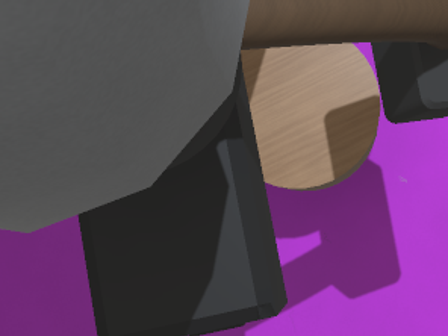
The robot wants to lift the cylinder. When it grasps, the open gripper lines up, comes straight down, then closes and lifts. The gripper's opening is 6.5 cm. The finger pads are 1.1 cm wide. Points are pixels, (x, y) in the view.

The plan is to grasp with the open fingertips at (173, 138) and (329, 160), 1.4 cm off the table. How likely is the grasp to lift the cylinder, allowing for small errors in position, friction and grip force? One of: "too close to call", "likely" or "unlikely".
unlikely
